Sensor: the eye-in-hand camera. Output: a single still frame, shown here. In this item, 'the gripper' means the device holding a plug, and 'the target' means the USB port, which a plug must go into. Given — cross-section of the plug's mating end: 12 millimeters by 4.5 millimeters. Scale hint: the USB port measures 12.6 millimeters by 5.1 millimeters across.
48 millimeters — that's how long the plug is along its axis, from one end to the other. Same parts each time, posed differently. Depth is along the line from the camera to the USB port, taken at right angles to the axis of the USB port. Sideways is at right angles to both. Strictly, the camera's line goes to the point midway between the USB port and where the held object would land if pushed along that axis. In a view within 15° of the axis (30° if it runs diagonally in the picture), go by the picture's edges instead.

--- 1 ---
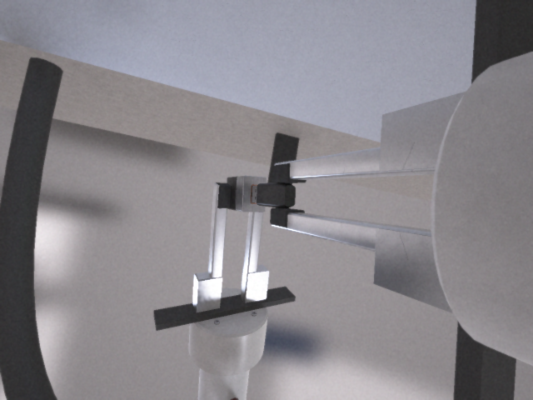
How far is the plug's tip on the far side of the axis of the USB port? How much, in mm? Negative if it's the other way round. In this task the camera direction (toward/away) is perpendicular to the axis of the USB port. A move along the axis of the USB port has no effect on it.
0
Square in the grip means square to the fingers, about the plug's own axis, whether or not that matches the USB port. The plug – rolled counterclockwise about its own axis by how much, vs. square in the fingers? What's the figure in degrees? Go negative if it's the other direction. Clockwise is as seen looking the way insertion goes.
0.0
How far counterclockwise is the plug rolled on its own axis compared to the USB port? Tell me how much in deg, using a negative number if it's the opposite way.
0.0
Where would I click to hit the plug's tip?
(254,194)

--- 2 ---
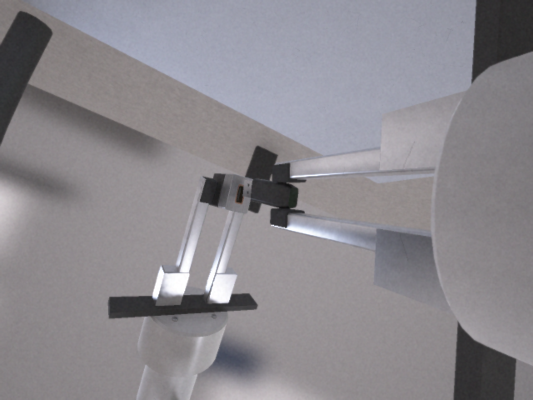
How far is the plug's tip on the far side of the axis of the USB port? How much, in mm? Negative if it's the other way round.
0
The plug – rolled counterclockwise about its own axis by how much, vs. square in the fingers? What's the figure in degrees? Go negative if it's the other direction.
0.7
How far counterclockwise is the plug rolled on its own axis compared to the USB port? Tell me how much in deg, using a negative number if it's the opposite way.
10.6
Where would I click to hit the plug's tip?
(245,187)

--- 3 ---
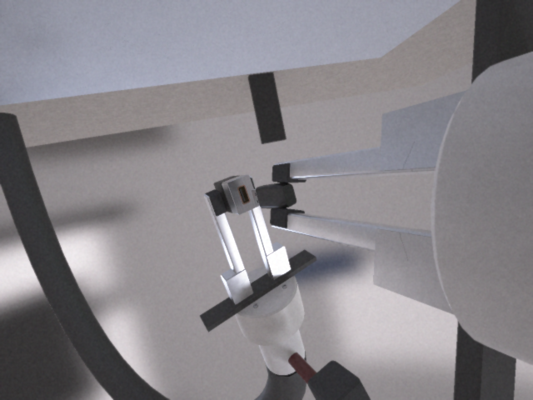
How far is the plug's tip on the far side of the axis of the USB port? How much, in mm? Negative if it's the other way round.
6
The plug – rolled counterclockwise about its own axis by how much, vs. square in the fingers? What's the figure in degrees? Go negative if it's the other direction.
18.5
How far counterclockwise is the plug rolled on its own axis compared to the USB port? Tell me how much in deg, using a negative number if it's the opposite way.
-5.3
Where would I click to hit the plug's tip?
(256,197)

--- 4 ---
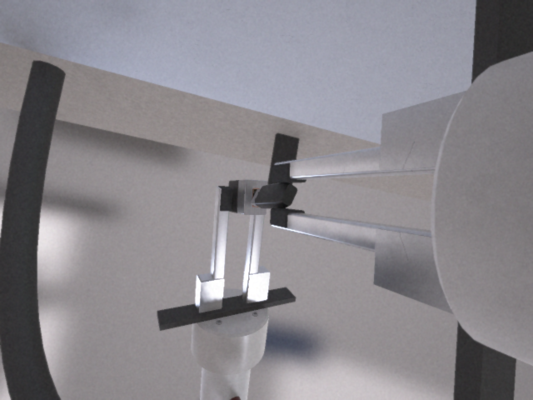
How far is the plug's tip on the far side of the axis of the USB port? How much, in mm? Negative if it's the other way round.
-2
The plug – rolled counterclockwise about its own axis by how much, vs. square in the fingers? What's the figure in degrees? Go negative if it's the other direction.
-27.1
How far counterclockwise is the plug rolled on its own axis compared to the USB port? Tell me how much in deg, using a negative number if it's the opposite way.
-27.2
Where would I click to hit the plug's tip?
(256,197)

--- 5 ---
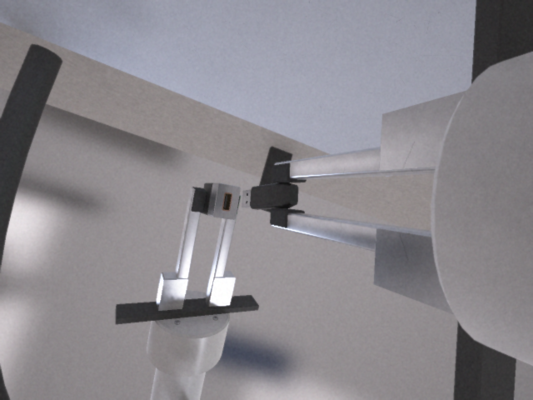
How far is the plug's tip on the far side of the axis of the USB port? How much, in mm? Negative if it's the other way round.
4
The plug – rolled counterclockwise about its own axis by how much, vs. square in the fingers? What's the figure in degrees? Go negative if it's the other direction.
-6.7
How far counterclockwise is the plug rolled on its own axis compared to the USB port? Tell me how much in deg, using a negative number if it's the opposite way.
0.8
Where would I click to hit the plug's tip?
(244,199)

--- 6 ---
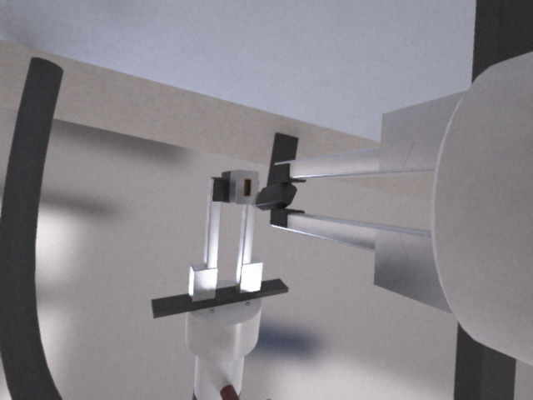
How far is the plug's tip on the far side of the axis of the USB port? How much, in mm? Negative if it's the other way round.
3
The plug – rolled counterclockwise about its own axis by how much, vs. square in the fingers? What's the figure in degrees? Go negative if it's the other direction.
-27.3
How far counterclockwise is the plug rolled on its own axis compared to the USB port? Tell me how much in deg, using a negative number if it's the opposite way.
-27.5
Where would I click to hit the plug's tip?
(256,200)

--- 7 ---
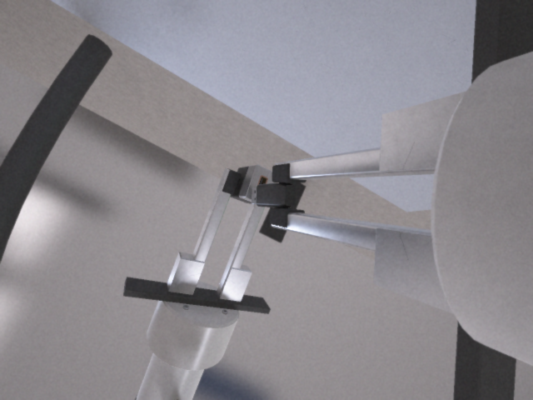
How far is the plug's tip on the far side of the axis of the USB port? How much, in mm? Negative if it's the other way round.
-7
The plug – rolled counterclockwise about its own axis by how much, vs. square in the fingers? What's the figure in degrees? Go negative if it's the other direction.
0.0
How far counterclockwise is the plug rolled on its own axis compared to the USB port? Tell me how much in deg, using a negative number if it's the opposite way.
17.5
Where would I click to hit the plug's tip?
(254,195)

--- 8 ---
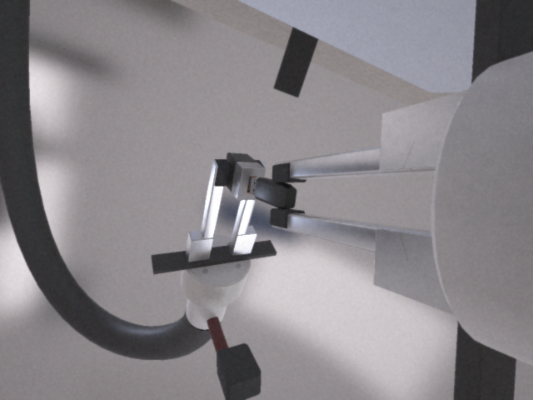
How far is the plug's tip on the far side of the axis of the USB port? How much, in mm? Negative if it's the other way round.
-2
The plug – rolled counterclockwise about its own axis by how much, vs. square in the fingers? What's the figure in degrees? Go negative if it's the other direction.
0.8
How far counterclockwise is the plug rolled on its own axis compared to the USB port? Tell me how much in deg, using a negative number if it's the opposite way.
-2.2
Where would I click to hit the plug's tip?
(253,185)
